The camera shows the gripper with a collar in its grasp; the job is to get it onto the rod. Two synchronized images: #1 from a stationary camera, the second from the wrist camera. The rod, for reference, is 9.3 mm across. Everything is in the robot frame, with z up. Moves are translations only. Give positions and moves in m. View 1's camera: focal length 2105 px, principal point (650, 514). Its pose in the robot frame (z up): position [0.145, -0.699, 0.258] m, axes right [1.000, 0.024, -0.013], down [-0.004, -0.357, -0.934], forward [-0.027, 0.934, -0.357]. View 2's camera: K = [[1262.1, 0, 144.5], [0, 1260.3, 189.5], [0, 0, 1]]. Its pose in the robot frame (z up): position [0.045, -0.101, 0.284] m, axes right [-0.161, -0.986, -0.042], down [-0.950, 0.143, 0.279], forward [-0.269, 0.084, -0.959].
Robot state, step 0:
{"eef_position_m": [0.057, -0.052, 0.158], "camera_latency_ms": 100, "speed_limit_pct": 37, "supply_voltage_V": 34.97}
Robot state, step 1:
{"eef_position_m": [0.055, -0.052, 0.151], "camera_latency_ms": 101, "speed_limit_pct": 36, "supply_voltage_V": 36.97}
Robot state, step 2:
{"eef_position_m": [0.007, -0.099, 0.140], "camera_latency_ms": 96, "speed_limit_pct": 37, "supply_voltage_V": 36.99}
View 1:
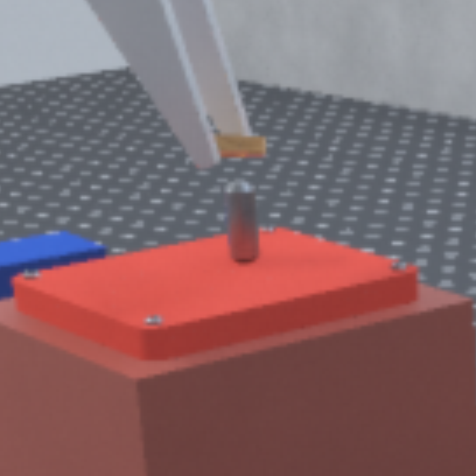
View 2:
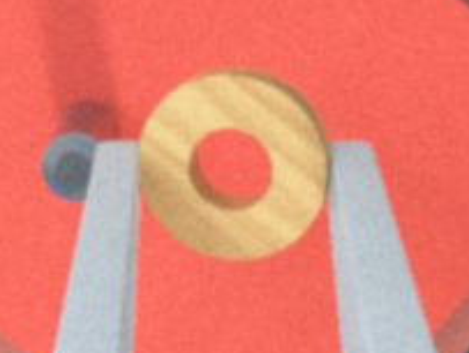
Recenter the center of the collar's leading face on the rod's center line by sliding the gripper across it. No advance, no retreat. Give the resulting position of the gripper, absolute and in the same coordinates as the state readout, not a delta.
[0.005, -0.078, 0.140]
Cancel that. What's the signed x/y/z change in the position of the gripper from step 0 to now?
[-0.050, -0.047, -0.018]
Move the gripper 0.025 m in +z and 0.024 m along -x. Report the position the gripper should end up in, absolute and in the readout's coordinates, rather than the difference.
[-0.017, -0.099, 0.165]
